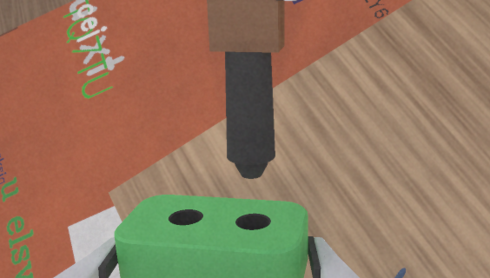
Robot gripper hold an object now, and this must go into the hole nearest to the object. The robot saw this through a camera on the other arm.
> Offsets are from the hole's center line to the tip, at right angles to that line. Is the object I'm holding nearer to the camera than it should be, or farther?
It's nearer than it should be.

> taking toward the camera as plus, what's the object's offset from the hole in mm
+4.1 mm

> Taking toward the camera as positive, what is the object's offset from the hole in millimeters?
4.1 mm
